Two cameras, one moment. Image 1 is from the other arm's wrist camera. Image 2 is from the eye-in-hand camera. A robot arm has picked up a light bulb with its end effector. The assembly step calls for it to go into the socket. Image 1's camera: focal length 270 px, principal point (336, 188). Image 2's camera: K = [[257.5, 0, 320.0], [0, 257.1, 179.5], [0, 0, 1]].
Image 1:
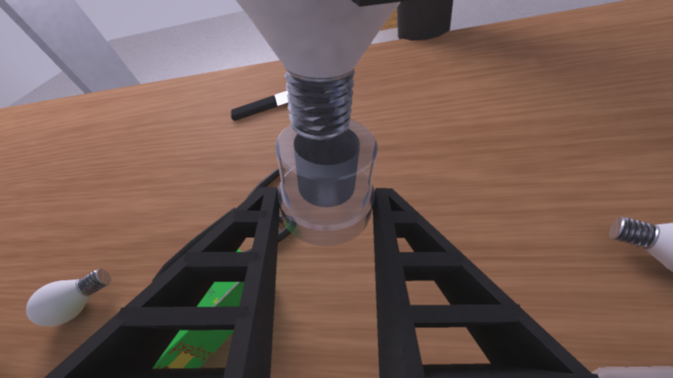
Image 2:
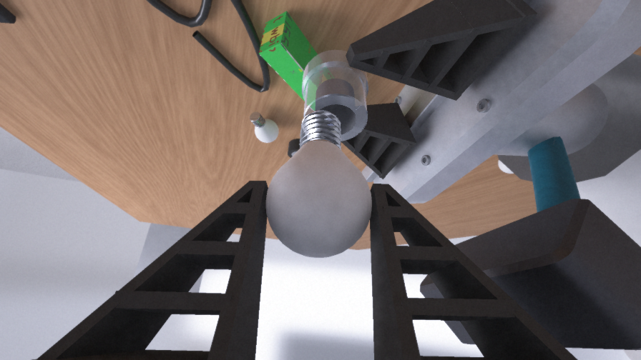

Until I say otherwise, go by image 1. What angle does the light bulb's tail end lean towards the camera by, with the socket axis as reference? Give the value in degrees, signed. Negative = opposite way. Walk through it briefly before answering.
Leading end at (320, 122)
20 mm back along its center line: (319, 25)
If it were straight, that would be at (319, 25)
The difference has a component of 0.0 px towards the camera
At about 1.97 px/mm, that's 0.0 / 1.97 = 0.0 mm
Its tail end leans asin(0.0 / 20) = 0° that way
=> 0
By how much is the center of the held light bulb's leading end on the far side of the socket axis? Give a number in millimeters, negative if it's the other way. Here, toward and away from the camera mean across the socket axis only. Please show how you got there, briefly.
Image 1: leading end at (320, 122), socket at (327, 142)
Image 2: leading end at (320, 124), socket at (335, 120)
Let g be the gap along the axis, d the offset away from image 1's camera, and s the offset to the right in image 1
s ≈ -1.5 mm
In image 1 it looks 4.4 mm out along the axis: 0.78 g + 0.62 d + 0.01 s = 4.4
In image 2 it looks -5.1 mm across the axis (right is positive): -0.94 d + 0.34 s = -5.1
Solving: g = 1.8 mm, d = 4.9 mm
=> 4.9
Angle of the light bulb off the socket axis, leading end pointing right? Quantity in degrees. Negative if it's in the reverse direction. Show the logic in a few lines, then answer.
Leading end at (320, 122)
20 mm back along its center line: (319, 25)
If it were straight, that would be at (319, 25)
The difference has a component of 0.0 px right
At about 5.75 px/mm, that's 0.0 / 5.75 = 0.0 mm
Its tail end leans asin(0.0 / 20) = 0° that way
=> 0
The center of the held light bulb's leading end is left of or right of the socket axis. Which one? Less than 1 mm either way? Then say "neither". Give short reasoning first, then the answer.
Leading end at (320, 122), socket at (327, 142)
Gap along the axis ≈ 1.8 mm
Pushed straight in, it lands at (320, 129)
Its miss has a component of 6.4 px left
Scale that way ≈ 4.38 px/mm
Offset = 6.4 / 4.38 = 1.5 mm
=> left
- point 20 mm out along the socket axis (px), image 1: (327, 47)
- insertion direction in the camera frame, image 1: [-0.03, 0.67, 0.75]
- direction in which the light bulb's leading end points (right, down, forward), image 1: [-0.03, 0.67, 0.75]
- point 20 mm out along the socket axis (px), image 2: (336, 166)
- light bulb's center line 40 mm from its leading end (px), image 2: (318, 231)
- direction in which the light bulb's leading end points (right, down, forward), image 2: [0.02, -0.83, 0.55]
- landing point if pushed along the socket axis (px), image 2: (321, 120)
